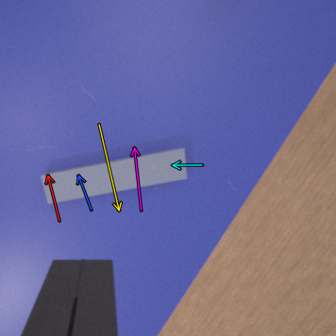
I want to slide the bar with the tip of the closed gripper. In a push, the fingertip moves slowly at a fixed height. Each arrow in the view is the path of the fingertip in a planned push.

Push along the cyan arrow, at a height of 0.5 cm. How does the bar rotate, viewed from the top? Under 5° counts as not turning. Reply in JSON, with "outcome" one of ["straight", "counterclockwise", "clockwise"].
{"outcome": "straight"}
